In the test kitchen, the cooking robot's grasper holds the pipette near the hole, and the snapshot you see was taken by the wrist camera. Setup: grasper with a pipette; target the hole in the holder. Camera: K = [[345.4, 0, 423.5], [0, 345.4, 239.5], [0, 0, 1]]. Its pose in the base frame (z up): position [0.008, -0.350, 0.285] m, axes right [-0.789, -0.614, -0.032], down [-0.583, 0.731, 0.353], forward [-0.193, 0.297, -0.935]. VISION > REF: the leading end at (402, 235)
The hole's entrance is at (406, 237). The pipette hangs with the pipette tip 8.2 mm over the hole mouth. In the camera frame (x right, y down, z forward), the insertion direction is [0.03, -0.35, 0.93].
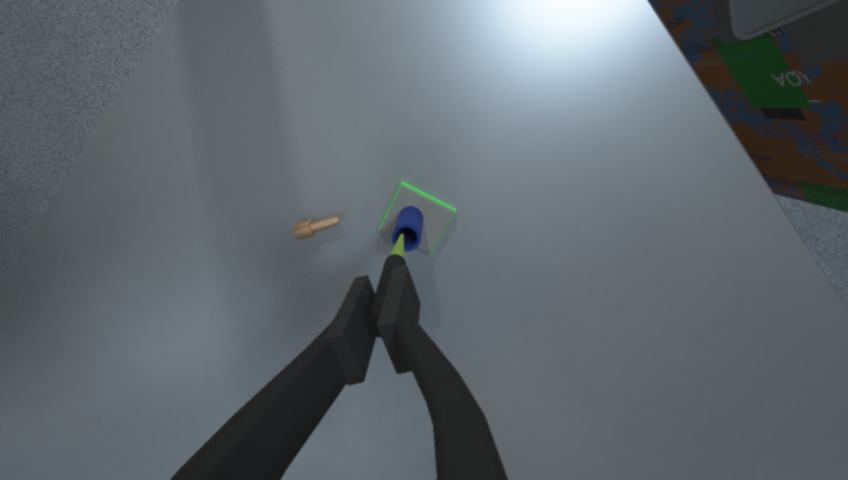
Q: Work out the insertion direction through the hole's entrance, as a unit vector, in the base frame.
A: [0.00, 0.00, -1.00]
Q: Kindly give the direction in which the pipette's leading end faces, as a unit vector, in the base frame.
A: [0.02, 0.00, -1.00]
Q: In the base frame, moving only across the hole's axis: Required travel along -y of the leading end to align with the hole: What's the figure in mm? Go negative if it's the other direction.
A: -2.6
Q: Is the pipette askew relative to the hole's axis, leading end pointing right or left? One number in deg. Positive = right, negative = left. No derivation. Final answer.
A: -1
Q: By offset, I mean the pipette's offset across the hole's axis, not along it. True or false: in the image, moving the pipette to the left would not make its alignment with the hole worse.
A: False
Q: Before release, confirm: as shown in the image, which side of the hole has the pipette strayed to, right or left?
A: Left
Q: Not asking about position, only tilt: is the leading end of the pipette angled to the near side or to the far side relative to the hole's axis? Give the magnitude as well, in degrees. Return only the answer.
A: 0°
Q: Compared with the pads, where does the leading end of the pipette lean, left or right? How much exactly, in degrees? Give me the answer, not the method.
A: Left, 1°
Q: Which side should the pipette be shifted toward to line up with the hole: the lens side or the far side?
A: the far side
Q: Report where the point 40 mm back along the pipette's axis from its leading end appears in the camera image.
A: (395, 263)
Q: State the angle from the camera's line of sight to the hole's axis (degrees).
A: 21°
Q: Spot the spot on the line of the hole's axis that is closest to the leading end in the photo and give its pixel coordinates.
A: (405, 242)
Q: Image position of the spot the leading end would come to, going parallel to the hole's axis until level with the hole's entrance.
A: (403, 230)
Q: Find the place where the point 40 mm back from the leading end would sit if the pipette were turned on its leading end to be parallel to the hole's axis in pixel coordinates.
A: (394, 263)
